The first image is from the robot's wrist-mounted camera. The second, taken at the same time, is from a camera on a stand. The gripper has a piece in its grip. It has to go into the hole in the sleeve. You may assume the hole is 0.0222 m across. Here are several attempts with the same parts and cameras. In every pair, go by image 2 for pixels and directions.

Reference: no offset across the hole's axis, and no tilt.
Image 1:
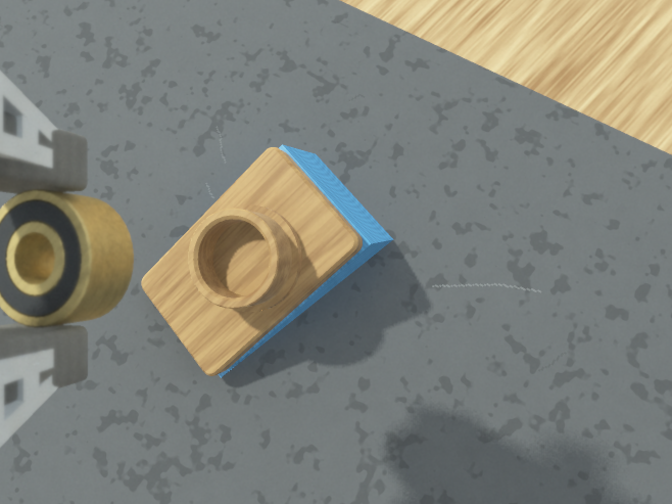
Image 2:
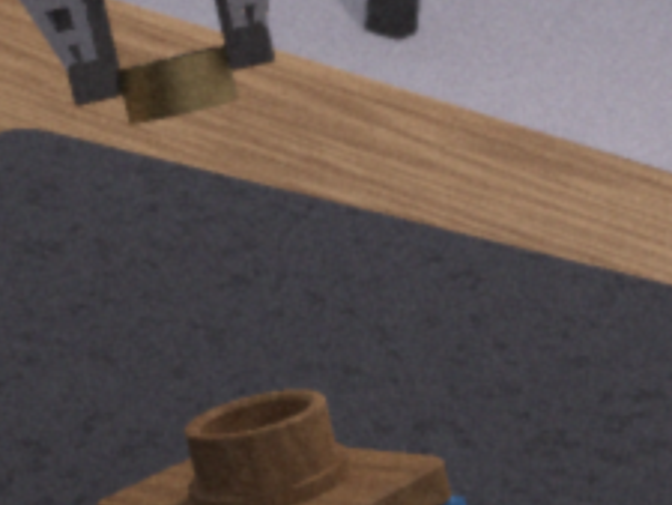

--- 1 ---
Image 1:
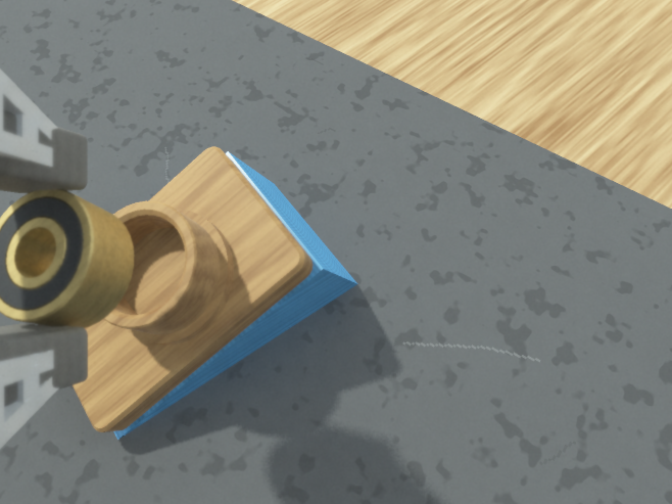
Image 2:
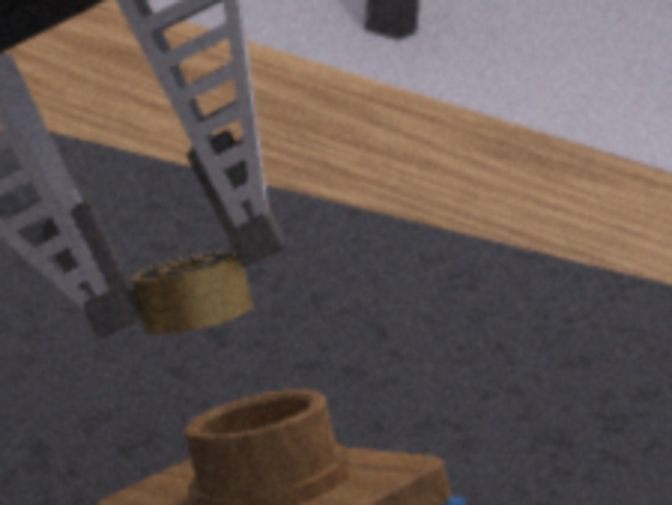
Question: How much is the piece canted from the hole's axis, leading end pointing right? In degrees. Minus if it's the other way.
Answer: -0.1
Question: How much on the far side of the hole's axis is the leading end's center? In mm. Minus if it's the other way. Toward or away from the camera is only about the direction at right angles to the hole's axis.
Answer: -3.3
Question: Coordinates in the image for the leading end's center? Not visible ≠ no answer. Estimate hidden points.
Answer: (199, 318)
